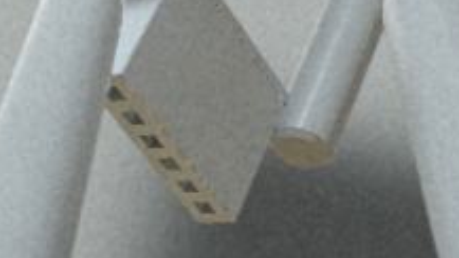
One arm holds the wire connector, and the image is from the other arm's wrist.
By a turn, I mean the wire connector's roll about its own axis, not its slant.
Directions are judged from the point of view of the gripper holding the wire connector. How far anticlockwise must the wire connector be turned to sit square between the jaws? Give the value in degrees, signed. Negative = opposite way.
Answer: -10
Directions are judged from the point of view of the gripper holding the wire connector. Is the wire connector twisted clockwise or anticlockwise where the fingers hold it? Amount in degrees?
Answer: anticlockwise, 10°
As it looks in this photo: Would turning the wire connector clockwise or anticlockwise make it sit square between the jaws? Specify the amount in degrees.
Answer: anticlockwise, 10°
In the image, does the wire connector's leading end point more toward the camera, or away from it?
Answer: toward
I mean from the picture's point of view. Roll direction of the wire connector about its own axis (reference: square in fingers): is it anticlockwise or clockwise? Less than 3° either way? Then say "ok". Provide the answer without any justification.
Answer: clockwise
